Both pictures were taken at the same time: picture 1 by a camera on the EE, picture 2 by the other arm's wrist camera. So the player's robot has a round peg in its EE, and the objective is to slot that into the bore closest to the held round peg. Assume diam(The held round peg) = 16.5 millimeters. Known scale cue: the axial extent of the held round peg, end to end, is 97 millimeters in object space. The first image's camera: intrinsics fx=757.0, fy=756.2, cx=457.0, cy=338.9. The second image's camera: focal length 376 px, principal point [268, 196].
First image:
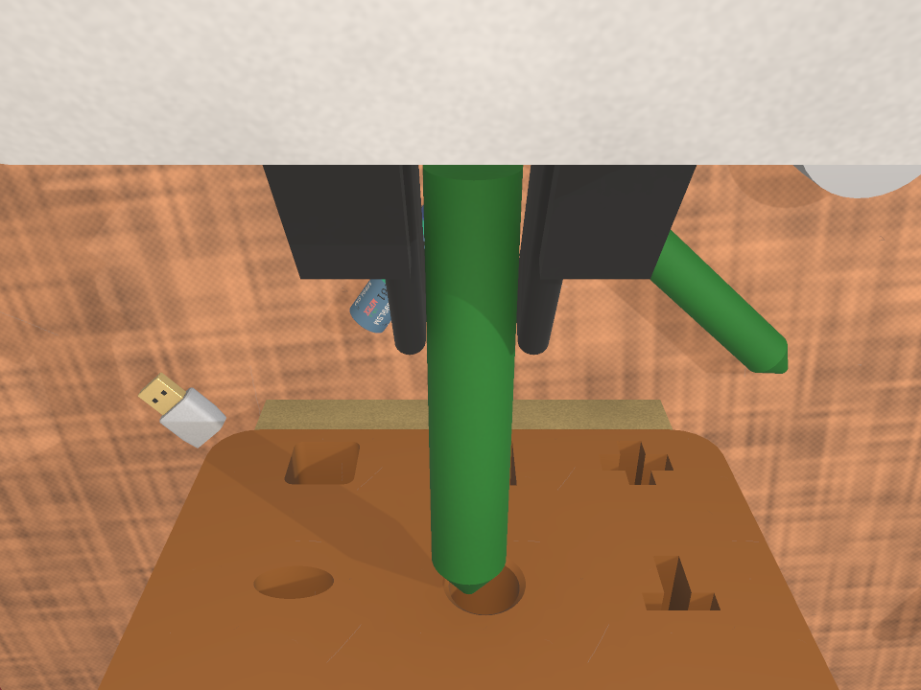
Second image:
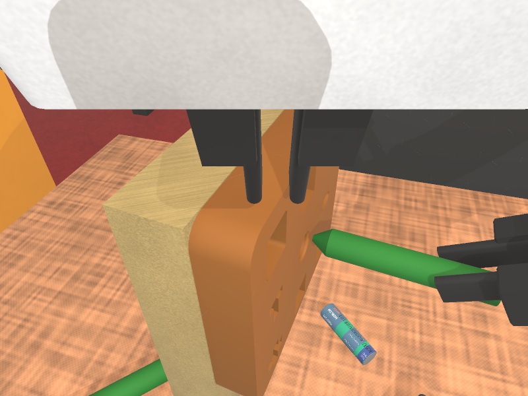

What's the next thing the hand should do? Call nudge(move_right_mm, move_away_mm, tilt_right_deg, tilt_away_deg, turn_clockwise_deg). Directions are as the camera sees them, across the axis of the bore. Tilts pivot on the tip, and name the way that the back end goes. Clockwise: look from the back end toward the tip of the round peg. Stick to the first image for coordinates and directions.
nudge(3.6, 5.4, 0, 0, 0)
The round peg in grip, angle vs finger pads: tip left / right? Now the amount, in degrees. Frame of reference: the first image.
0 deg
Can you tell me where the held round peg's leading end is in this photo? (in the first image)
[468, 587]
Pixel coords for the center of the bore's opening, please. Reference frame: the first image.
[484, 582]
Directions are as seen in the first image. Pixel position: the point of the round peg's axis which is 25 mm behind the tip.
[469, 503]
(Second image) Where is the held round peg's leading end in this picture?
[313, 237]
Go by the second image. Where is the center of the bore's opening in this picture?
[304, 246]
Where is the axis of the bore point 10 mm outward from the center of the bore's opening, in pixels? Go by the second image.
[320, 251]
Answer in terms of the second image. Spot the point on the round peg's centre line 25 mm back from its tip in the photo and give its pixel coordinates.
[355, 249]
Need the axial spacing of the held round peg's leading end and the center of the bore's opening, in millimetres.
3.8
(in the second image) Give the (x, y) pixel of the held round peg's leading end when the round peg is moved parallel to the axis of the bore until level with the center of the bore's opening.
[306, 236]
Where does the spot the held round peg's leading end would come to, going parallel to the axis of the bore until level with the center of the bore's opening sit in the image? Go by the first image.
[468, 599]
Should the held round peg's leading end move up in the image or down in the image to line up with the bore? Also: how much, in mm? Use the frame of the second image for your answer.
6.3 mm down
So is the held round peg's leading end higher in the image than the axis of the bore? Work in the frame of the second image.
Yes
